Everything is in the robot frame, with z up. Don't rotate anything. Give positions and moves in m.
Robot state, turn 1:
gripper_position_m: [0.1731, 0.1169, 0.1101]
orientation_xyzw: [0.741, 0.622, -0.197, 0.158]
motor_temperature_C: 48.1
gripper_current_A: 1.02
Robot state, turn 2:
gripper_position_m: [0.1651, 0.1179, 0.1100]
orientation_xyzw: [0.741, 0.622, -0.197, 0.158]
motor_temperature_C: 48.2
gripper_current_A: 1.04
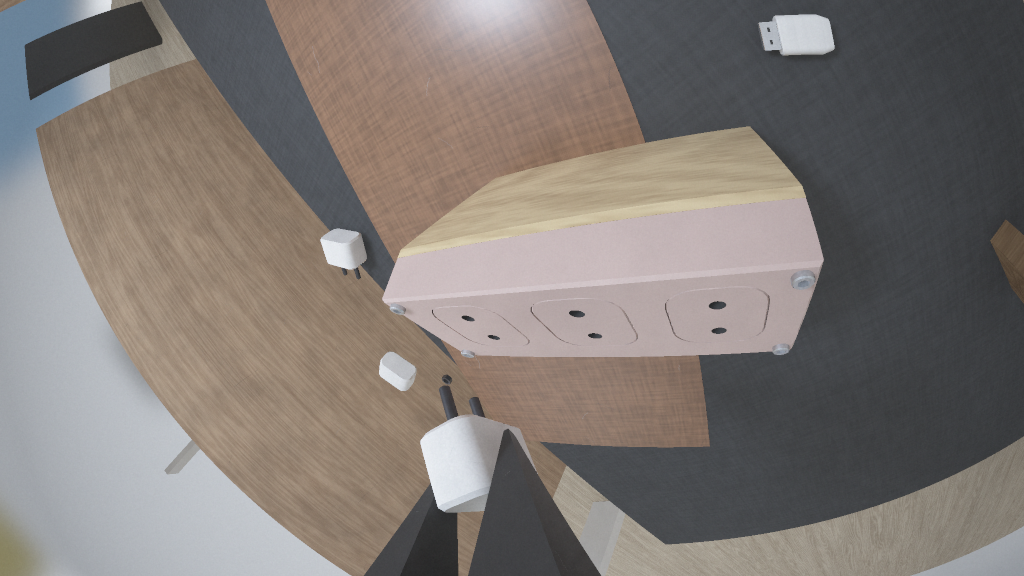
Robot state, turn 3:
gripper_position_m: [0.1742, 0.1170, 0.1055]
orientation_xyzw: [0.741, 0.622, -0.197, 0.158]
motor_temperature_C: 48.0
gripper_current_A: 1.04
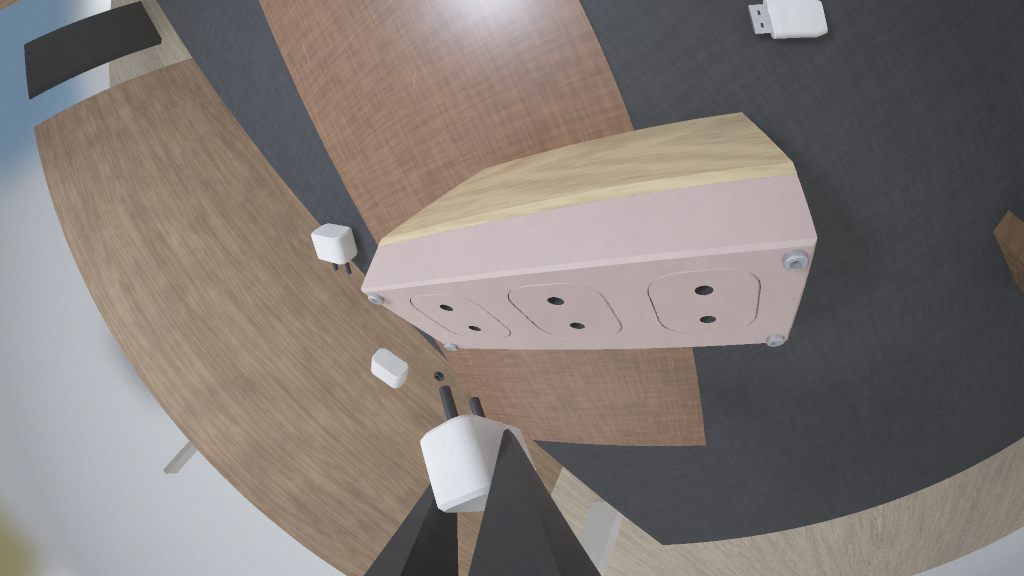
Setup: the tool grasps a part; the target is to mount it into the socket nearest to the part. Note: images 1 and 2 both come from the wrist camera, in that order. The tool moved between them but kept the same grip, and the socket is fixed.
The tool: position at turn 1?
[0.1731, 0.1169, 0.1101]
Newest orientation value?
[0.741, 0.622, -0.197, 0.158]
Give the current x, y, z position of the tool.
[0.1742, 0.1170, 0.1055]
